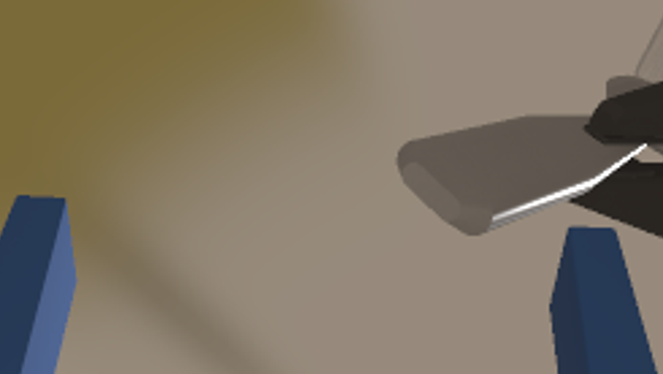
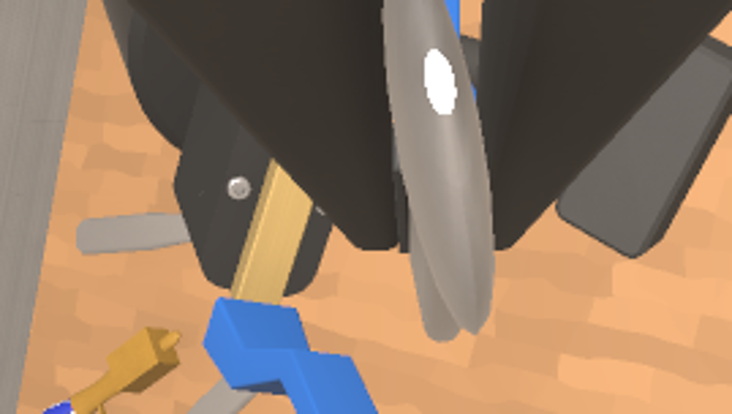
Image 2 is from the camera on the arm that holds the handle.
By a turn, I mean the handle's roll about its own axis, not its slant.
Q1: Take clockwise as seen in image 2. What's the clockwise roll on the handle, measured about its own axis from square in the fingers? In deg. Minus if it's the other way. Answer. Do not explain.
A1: -12
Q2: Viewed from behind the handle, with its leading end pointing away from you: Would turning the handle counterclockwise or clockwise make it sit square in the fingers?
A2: Clockwise
